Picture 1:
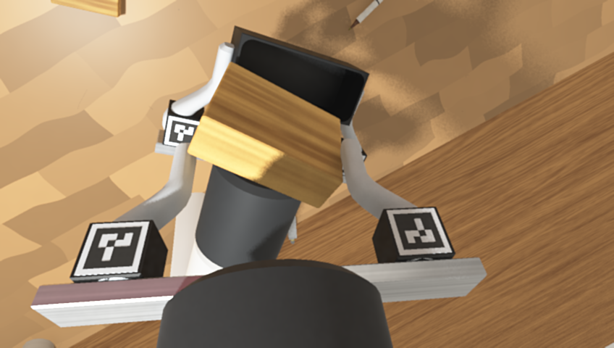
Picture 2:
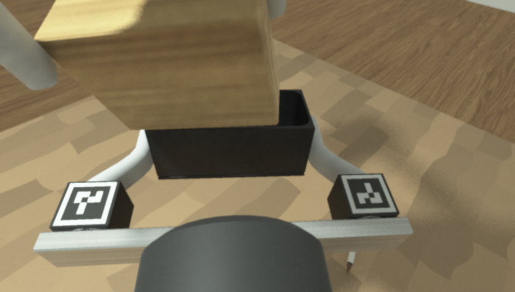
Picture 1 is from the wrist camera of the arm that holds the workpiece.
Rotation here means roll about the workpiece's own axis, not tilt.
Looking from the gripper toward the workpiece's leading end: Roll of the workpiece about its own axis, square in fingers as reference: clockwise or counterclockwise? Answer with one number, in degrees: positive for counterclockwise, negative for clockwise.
-27.2
